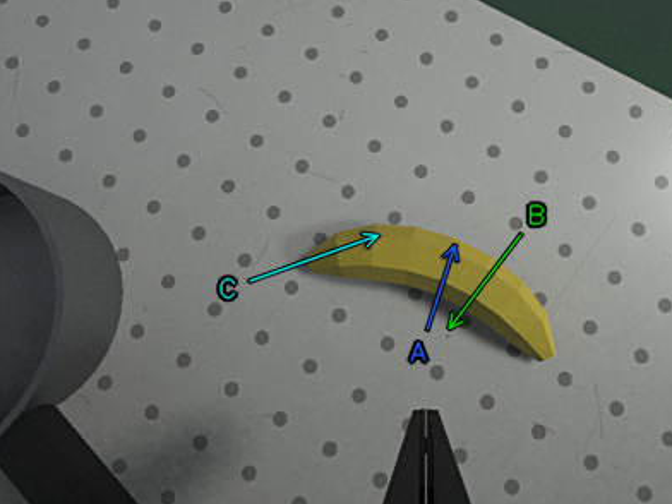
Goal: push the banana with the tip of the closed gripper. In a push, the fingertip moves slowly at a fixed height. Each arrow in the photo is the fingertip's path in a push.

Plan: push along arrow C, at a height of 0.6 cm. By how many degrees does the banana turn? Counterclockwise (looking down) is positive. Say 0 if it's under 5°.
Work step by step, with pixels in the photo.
The push goes from (249, 281) to (377, 235).
In the photo, it goes mostly right.
The center of mass is at (439, 275).
The push's line passes above the center of mass.
Pushing right, above the center of mass, turns it clockwise.
Answer: -16
